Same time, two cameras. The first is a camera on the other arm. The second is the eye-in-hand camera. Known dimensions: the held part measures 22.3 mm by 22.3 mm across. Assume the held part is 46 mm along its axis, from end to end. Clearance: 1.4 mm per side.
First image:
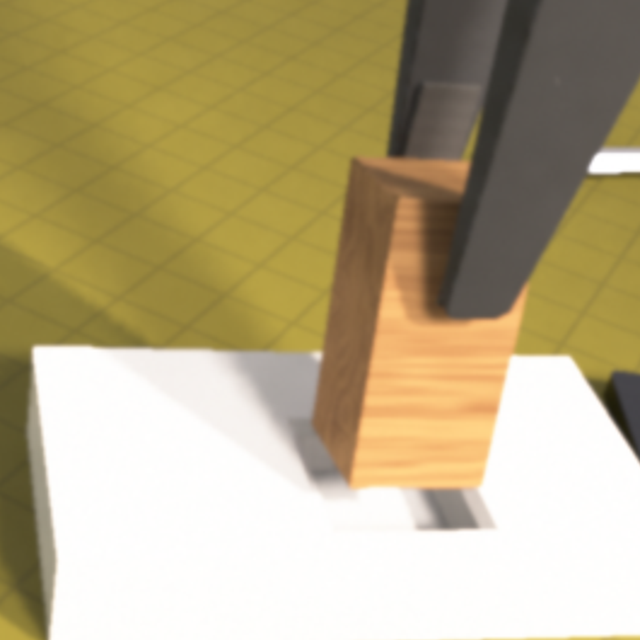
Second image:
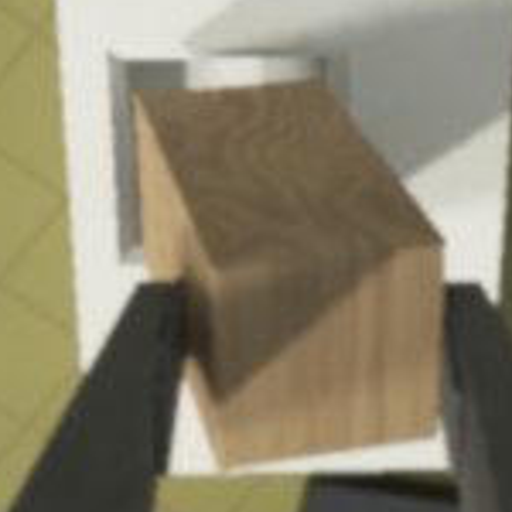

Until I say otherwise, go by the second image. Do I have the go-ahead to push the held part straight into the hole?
No. Swing the held part's back end 11.4 degrees left, pivoting on its tip. Then guide it straight in.
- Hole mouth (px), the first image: (389, 472)
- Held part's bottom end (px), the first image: (394, 456)
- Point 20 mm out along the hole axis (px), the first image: (417, 374)
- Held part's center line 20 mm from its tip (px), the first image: (414, 343)
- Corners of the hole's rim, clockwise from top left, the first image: (299, 425), (437, 426), (484, 522), (335, 524)
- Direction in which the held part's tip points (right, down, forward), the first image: [-0.10, 0.89, 0.45]
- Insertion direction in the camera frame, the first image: [-0.13, 0.78, 0.61]
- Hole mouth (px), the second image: (230, 160)
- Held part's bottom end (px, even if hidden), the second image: (230, 171)
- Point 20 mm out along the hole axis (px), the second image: (231, 230)
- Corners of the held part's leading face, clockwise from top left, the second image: (138, 95), (316, 79), (315, 240), (147, 259)
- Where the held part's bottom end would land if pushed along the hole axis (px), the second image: (230, 160)
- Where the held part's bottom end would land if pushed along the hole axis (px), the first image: (389, 472)
